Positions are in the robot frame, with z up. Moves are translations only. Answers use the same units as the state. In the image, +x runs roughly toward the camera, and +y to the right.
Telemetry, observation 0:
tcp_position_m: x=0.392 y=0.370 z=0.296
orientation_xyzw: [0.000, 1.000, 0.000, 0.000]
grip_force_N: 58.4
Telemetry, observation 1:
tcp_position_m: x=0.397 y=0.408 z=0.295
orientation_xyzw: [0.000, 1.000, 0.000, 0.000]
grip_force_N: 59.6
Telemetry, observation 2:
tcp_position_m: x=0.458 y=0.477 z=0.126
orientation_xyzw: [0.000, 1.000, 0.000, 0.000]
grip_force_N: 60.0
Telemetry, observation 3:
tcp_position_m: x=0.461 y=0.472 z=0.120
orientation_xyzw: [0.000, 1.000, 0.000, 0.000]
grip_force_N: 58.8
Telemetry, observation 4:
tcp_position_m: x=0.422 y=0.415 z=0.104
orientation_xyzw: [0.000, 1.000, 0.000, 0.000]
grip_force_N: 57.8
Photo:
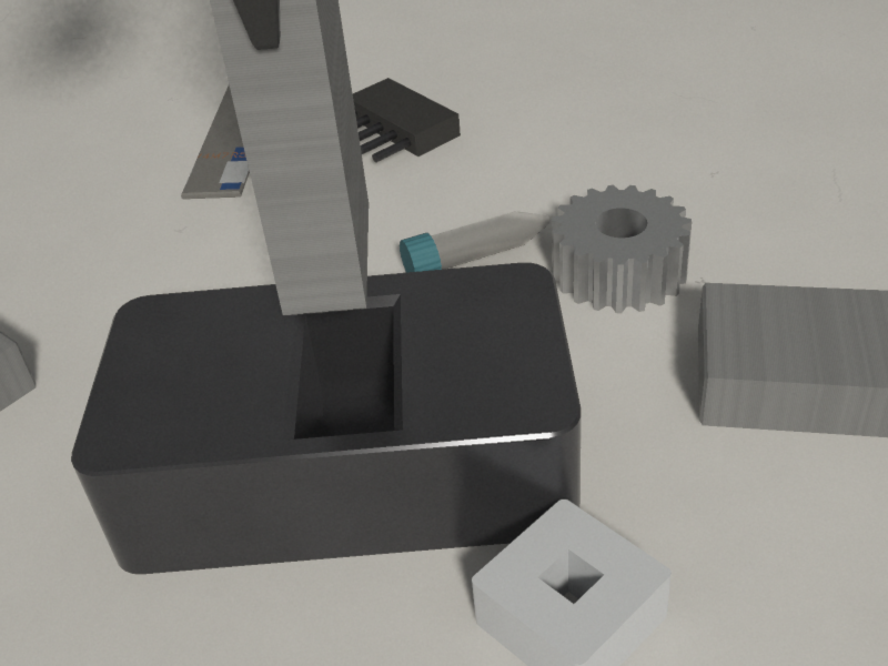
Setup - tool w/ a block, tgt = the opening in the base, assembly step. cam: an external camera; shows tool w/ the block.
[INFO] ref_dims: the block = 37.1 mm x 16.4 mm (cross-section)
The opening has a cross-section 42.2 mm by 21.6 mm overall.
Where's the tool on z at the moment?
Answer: 0.104
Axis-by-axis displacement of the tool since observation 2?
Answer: x=-0.036 y=-0.062 z=-0.022
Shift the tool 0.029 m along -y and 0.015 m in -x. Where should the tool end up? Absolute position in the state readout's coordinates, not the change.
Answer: x=0.407 y=0.386 z=0.104
